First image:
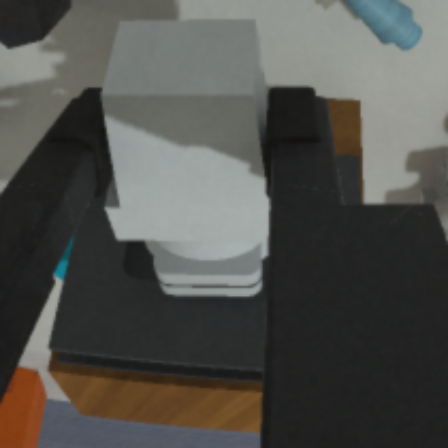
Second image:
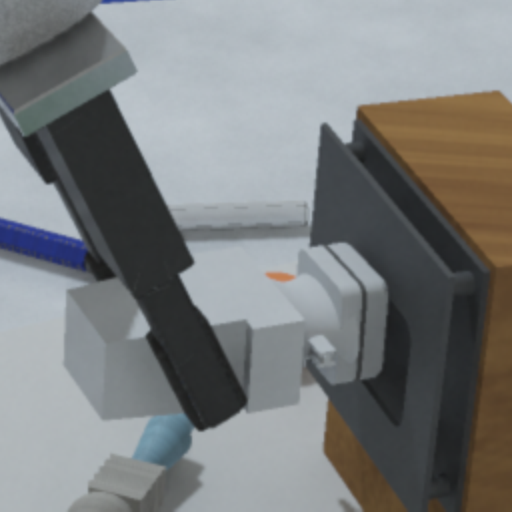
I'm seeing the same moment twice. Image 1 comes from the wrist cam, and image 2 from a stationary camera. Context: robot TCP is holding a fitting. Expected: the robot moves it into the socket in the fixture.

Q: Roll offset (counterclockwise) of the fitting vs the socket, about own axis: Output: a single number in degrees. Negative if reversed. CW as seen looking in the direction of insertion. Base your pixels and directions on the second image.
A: 3
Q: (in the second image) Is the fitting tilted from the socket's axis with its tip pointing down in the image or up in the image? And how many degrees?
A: up, 1 deg
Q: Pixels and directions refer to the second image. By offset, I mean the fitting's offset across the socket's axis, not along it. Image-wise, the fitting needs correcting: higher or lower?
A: Lower
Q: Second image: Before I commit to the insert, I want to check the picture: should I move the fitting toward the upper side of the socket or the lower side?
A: Move it toward the lower side in the picture.
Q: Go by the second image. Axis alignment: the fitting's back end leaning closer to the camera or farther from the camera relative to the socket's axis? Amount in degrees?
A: closer, 2 deg
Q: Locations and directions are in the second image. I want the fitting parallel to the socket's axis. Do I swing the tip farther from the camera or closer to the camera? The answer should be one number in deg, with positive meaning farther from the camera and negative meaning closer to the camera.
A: -2
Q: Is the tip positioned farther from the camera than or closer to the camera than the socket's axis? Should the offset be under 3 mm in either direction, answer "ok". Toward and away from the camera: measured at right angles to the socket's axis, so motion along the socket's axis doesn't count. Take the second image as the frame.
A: farther
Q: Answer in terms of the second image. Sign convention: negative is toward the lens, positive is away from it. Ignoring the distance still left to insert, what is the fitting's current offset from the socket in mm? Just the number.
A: 4
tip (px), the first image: [213, 253]
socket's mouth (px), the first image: [182, 234]
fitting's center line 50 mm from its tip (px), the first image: [189, 109]
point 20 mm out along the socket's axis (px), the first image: [174, 185]
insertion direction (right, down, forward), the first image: [-0.04, 0.65, 0.76]
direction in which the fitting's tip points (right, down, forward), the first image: [0.00, 0.65, 0.76]
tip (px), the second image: [363, 308]
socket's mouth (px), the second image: [382, 350]
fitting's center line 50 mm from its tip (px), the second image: [144, 344]
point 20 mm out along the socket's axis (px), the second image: [295, 363]
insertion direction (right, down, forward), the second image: [0.89, -0.08, 0.45]
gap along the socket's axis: 2 mm
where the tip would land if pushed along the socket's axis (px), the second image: [369, 307]
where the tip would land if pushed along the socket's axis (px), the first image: [213, 257]
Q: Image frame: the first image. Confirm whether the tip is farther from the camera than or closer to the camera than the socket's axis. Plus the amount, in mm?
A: closer, 7 mm
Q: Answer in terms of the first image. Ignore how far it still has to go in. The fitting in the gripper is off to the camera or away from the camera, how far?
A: To the camera, 7 mm.
